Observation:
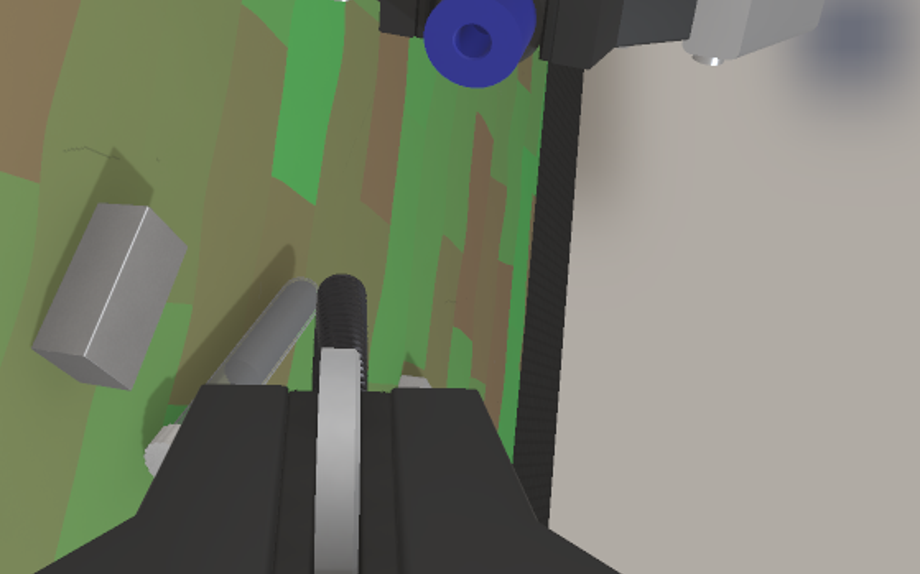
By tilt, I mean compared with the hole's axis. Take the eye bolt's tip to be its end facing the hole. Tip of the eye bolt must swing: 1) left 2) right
2

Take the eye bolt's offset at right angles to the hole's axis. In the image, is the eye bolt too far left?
No
